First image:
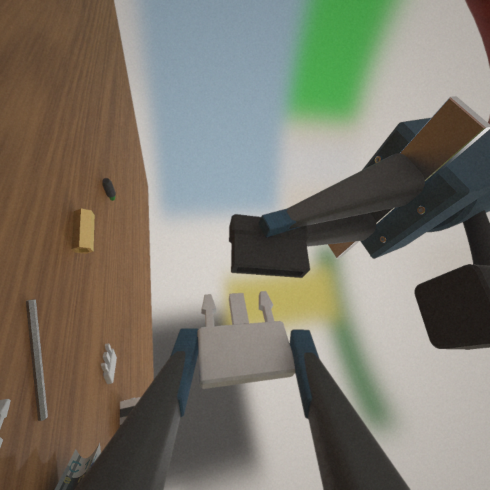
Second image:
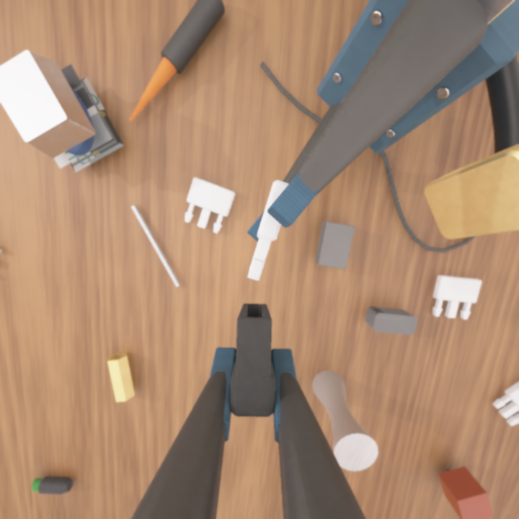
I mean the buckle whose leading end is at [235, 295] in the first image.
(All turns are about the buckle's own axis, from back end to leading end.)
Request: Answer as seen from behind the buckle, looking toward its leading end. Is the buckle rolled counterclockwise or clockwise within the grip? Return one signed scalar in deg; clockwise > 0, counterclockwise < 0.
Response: 8

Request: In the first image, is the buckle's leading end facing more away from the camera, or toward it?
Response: away

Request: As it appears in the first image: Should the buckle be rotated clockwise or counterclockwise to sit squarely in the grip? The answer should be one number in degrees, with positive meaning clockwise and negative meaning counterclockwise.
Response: -8

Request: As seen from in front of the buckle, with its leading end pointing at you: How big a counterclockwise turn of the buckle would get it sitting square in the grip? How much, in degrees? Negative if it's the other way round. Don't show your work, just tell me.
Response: -8
